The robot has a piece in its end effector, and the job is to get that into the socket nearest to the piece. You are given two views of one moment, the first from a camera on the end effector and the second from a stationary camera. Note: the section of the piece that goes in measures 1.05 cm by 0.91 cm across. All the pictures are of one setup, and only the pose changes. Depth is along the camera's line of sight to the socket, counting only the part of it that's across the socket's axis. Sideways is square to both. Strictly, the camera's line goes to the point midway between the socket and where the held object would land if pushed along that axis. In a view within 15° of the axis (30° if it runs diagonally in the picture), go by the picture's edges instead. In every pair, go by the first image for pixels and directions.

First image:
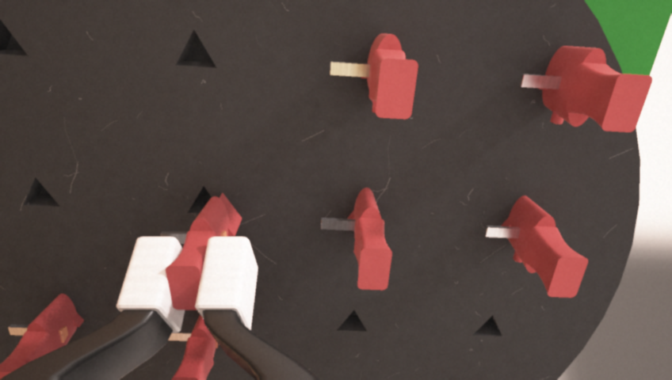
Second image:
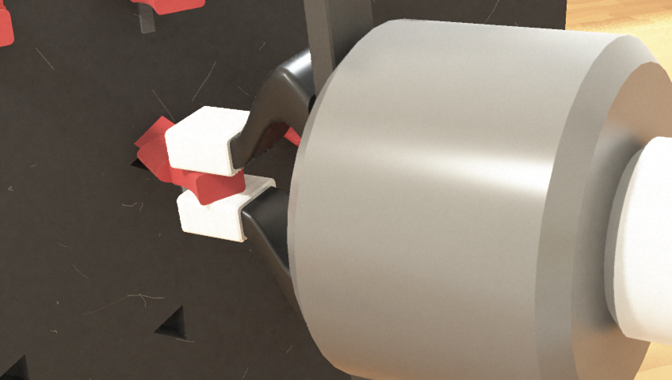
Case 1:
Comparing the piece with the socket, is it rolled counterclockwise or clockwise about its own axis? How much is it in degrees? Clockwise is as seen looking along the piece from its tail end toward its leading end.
4° counterclockwise
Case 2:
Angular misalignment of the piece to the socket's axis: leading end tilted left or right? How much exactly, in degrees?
1° right
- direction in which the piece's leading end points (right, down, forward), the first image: [-0.01, -0.41, 0.91]

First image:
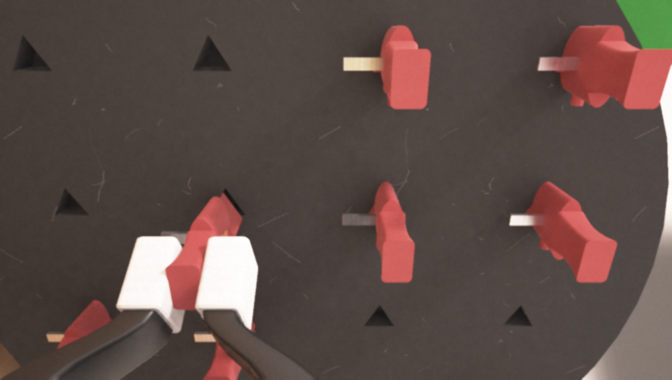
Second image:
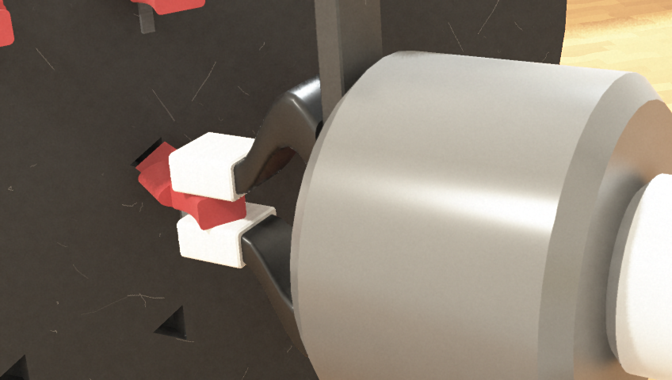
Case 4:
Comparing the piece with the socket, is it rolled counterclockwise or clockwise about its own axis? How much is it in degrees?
0°
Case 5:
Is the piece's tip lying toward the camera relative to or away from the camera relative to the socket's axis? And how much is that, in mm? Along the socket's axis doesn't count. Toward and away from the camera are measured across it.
0.2 mm away
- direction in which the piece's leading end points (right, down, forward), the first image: [0.00, -0.41, 0.91]

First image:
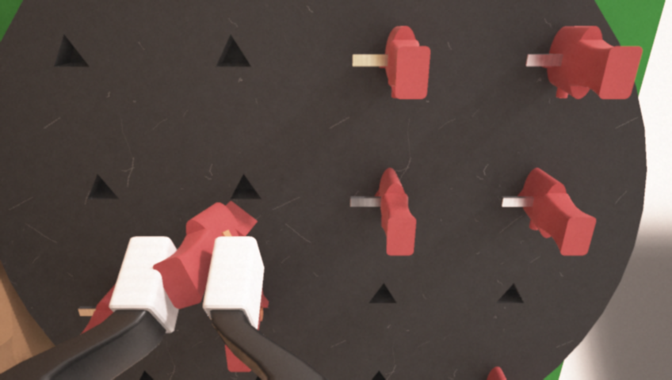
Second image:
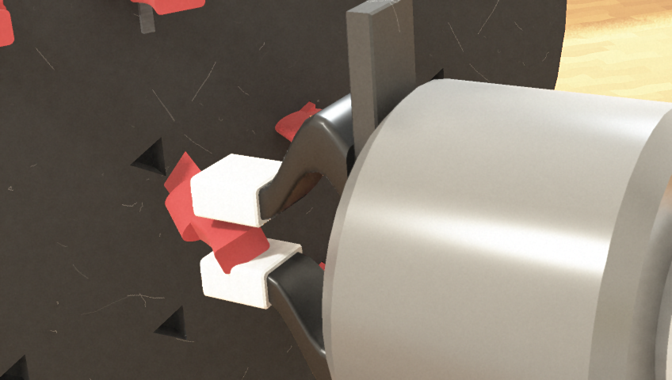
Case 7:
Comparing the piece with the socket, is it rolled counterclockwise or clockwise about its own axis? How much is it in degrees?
23° counterclockwise
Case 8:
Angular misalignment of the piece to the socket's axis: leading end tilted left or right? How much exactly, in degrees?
10° right
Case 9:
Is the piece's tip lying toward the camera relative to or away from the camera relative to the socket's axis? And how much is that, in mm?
0.9 mm away
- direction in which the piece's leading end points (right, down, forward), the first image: [0.15, -0.32, 0.94]

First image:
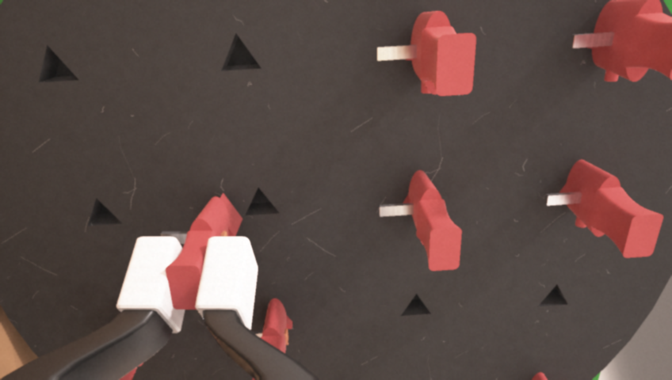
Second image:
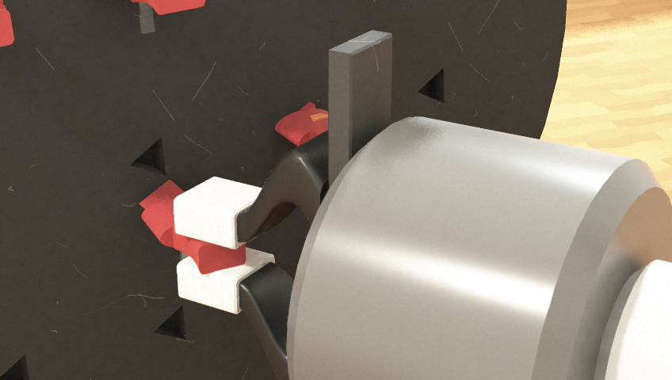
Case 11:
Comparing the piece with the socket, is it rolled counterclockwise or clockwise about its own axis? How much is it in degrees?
3° clockwise
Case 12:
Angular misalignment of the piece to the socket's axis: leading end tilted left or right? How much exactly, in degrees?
2° right
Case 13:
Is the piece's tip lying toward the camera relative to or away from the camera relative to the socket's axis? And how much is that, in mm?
4.9 mm away
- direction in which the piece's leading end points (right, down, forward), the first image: [0.00, -0.41, 0.91]
